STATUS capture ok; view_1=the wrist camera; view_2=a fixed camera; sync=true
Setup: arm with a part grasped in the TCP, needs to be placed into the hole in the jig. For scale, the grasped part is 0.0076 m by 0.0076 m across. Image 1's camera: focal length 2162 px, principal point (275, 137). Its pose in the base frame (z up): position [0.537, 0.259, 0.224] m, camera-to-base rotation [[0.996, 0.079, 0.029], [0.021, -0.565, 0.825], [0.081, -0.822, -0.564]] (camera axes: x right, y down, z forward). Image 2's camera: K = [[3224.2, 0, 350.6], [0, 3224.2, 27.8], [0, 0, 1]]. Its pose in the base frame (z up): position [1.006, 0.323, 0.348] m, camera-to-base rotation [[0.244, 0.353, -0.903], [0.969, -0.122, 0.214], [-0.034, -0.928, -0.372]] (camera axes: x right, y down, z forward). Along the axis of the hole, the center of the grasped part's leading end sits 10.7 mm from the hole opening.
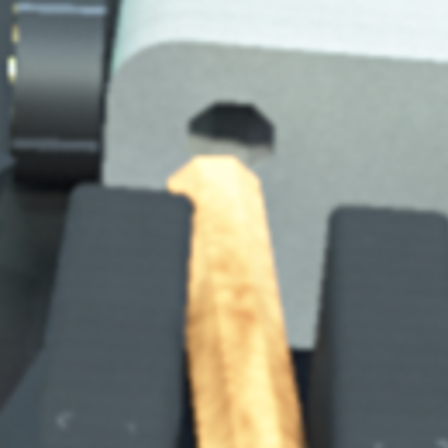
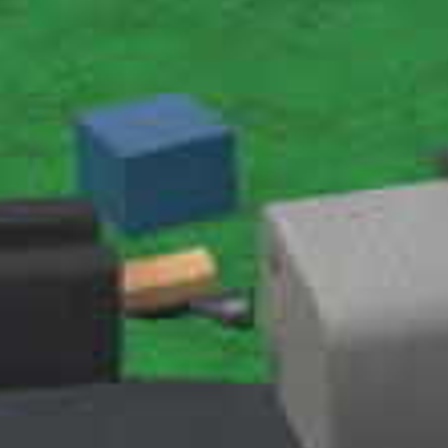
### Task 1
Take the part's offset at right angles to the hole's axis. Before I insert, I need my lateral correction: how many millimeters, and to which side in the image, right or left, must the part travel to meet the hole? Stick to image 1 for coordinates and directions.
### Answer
1.4 mm, right
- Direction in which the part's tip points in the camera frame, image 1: [-0.11, -0.57, 0.82]

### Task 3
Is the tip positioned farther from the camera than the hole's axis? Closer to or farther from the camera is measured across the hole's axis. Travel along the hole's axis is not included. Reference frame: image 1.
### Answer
No
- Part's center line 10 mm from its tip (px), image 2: (151, 284)
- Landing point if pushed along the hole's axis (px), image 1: (216, 123)
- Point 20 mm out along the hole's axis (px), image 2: (155, 292)
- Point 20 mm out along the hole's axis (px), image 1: (221, 276)
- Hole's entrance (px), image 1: (231, 138)
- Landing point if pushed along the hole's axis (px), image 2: (272, 263)

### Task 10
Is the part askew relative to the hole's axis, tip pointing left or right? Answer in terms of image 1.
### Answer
Left

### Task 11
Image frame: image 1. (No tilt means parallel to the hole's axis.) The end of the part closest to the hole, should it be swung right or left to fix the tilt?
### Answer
It should be swung right.
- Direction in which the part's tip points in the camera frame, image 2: [0.93, -0.17, 0.33]
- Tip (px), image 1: (211, 193)
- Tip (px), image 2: (209, 272)
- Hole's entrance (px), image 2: (275, 275)
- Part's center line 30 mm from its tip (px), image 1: (246, 431)

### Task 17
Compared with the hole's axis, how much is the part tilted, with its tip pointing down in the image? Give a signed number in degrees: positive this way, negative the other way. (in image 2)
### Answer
-3.3
